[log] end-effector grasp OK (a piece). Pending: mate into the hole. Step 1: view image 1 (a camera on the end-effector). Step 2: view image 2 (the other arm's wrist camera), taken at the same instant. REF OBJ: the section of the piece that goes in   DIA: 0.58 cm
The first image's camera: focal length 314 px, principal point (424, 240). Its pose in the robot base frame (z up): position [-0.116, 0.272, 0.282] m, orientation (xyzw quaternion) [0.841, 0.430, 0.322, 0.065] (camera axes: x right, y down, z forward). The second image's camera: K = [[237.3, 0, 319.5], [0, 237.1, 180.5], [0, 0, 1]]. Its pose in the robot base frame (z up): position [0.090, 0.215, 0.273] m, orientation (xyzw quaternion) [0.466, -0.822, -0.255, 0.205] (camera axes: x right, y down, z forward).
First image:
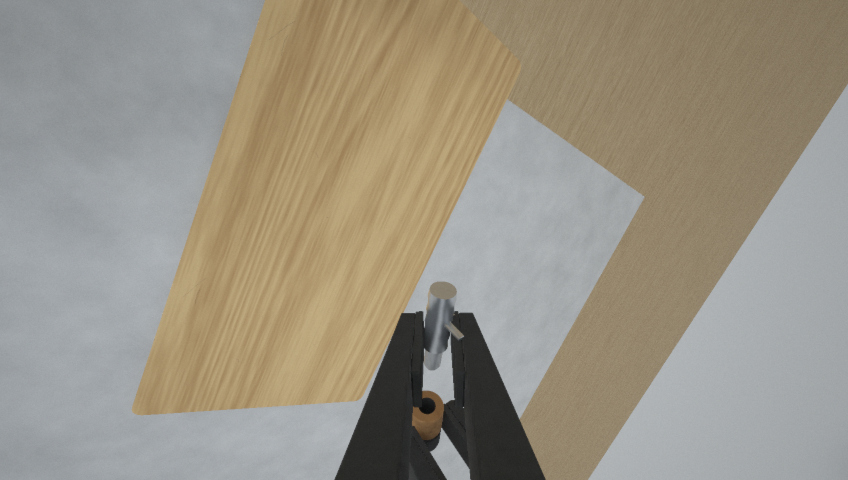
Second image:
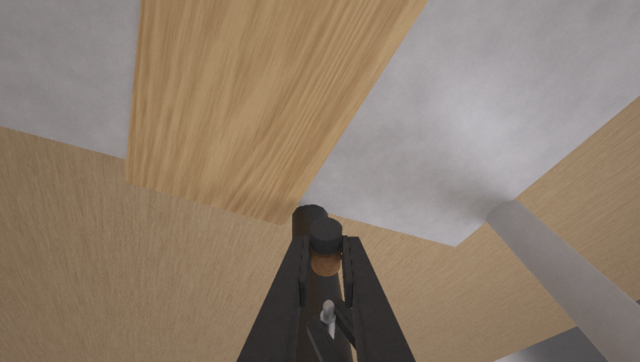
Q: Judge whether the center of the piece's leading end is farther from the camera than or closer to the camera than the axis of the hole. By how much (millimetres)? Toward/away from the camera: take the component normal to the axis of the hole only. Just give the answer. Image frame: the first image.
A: 3 mm closer

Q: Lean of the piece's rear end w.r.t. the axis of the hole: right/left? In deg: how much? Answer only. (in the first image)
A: 2° right

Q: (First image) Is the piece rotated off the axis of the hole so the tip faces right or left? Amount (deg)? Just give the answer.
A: 2° left
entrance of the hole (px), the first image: (427, 405)
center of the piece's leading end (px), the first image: (431, 365)
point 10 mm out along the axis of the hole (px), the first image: (428, 390)
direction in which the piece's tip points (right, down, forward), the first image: [-0.09, 0.85, 0.52]
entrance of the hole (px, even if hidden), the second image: (326, 264)
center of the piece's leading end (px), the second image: (328, 303)
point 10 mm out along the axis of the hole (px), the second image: (326, 278)
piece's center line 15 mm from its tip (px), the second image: (327, 320)
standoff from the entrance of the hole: 28 mm
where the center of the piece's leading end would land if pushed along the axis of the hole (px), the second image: (329, 268)
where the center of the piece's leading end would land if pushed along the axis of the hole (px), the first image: (427, 412)
